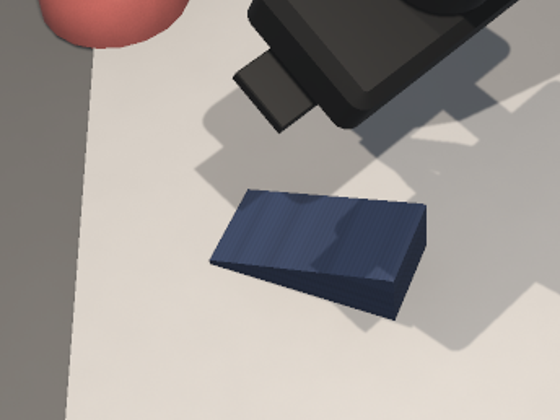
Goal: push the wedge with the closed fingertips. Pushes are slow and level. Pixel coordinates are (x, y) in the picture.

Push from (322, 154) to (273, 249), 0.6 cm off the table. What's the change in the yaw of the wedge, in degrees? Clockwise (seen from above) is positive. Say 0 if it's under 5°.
-44
